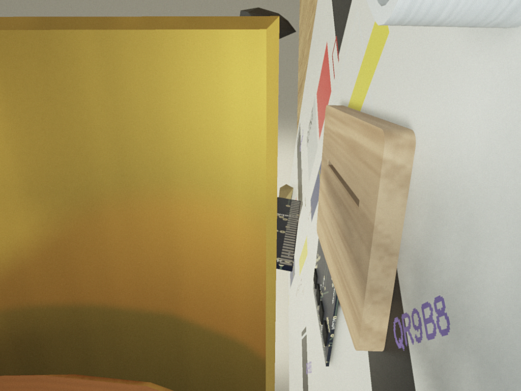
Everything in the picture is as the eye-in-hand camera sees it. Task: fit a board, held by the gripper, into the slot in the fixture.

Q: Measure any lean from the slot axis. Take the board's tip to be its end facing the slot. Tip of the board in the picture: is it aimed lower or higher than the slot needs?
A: lower
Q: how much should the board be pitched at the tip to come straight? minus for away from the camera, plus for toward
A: -5°
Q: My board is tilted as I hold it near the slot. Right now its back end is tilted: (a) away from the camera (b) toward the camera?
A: a
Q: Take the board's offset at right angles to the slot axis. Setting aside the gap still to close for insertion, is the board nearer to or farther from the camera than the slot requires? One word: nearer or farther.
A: nearer
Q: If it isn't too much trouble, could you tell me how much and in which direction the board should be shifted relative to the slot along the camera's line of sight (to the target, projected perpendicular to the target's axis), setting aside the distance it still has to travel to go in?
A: 4.3 mm away from the camera
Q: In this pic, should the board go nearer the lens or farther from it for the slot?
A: Farther
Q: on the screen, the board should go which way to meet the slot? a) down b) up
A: b
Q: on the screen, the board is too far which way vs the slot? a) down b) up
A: a
